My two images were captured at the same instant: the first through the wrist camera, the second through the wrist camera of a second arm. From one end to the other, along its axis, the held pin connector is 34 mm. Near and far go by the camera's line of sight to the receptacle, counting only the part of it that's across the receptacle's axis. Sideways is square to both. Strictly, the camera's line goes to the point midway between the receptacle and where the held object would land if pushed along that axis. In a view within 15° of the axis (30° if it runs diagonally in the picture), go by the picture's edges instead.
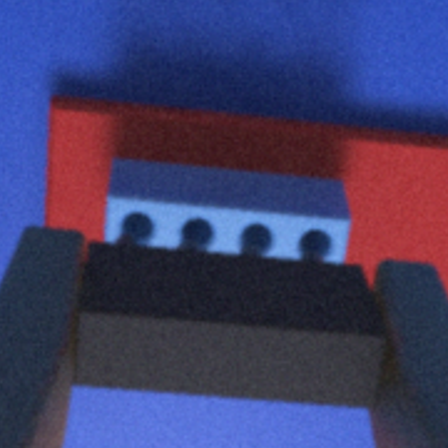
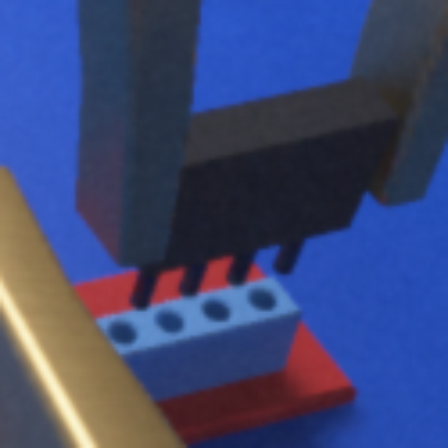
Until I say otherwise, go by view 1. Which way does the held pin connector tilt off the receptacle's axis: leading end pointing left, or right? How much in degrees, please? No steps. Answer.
left, 1°
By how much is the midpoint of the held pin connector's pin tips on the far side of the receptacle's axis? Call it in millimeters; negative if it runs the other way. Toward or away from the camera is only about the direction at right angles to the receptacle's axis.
-0.7
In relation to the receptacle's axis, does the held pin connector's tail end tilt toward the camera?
yes
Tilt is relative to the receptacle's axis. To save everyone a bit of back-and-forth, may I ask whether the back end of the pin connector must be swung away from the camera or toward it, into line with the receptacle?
Away
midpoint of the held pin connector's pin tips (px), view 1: (219, 253)
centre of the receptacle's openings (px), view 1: (227, 236)
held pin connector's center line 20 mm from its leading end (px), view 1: (225, 311)
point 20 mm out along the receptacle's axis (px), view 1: (230, 307)
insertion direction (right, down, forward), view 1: [-0.04, -0.52, 0.86]
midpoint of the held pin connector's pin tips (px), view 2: (212, 284)
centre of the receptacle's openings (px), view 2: (194, 315)
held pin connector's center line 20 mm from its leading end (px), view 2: (246, 193)
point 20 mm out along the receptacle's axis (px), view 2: (220, 217)
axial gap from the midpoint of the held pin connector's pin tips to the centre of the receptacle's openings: 6.7 mm
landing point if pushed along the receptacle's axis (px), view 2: (203, 316)
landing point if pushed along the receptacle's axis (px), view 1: (218, 231)
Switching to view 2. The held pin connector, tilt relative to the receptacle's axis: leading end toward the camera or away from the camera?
away
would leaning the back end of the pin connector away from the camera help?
yes
